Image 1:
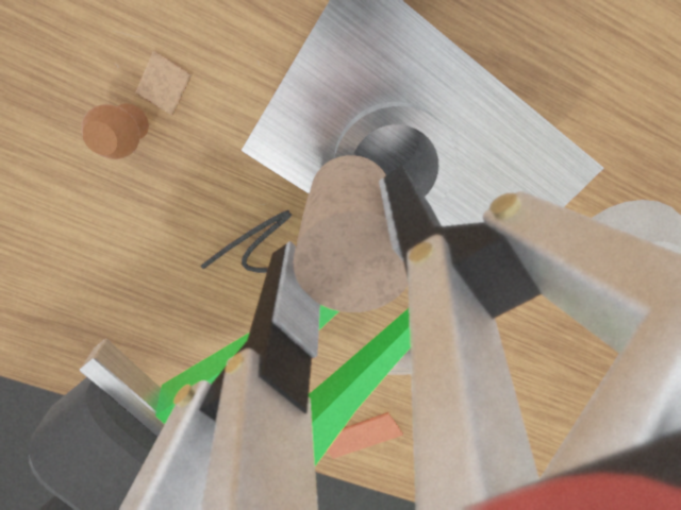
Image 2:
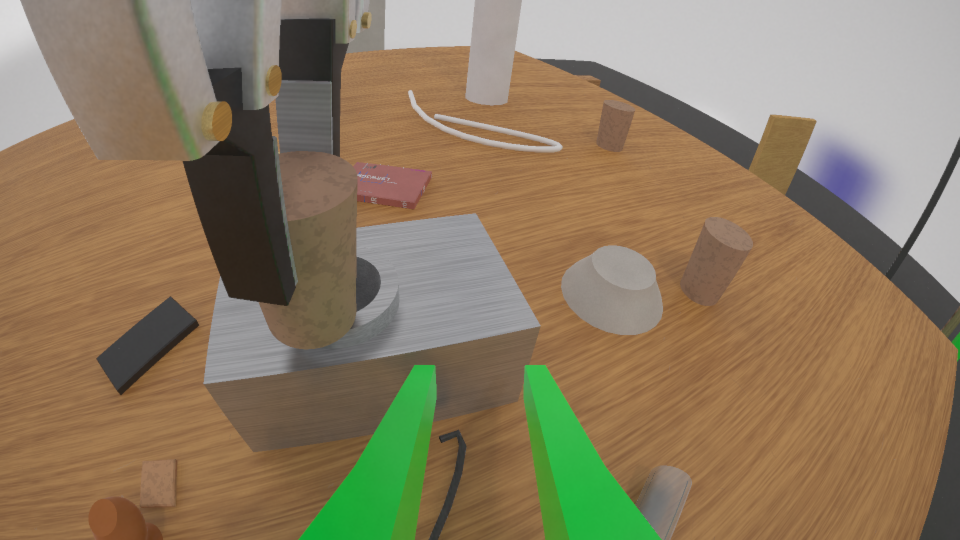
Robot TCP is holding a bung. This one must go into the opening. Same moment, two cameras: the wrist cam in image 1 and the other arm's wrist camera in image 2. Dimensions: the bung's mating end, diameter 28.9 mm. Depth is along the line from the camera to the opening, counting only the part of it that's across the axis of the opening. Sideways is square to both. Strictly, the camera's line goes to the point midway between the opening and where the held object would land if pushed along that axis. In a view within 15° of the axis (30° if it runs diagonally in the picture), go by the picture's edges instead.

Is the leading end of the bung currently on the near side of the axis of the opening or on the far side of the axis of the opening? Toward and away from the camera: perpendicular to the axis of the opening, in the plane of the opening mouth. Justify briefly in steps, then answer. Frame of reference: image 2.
Image 2: leading end at (311, 312), opening at (335, 283)
Image 1: leading end at (350, 193), opening at (394, 169)
Let g be the gap along the axis, d the offset away from image 2's camera, and s the offset to the right in image 2
s ≈ -9.3 mm
In image 2 it looks -6.7 mm out along the axis: 0.75 g + 0.66 d + 0.03 s = -6.7
In image 1 it looks 3.3 mm out along the axis: 0.33 g - 0.64 d + 0.69 s = 3.3
Solving: g = 3.3 mm, d = -13.5 mm
=> Near side

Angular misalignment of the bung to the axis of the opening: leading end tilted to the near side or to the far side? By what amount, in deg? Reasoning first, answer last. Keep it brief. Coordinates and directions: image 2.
If it were straight, the bung would be seen about 45° from end-on
It's seen about 43° from end-on
Its tail end leans 45 - 43 = 2° to the near side, so its leading end points to the far side
=> Far side, 2°
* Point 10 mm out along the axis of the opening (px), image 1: (397, 179)
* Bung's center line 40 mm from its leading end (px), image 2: (291, 192)
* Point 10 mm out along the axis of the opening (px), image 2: (331, 259)
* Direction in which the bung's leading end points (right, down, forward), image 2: [-0.15, 0.74, 0.66]
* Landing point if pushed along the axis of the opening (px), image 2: (313, 320)
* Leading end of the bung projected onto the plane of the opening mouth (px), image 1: (350, 190)
